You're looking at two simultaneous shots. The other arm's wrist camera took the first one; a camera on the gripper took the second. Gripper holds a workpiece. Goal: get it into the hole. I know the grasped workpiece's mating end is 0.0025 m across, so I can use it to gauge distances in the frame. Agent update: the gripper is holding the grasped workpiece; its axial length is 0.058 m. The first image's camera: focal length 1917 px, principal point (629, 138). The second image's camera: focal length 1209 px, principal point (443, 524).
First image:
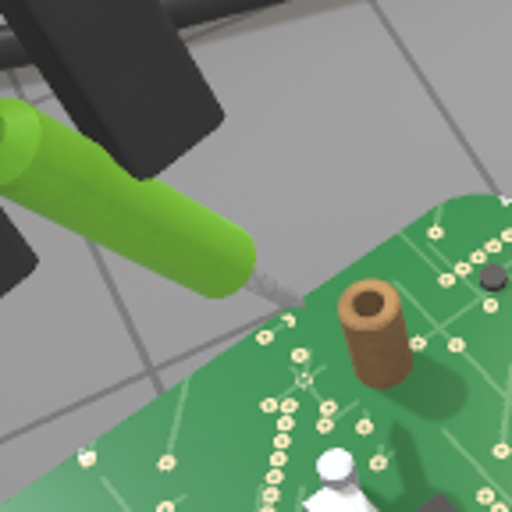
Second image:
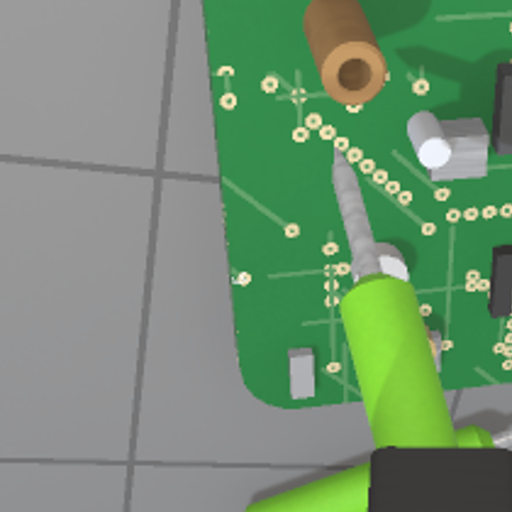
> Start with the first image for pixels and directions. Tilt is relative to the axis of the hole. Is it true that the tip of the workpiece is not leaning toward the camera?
Yes
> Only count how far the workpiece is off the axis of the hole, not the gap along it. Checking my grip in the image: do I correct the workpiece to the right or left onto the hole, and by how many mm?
Right, 6.9 mm
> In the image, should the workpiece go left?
No
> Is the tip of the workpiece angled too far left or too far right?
Too far right
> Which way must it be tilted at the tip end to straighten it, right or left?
left
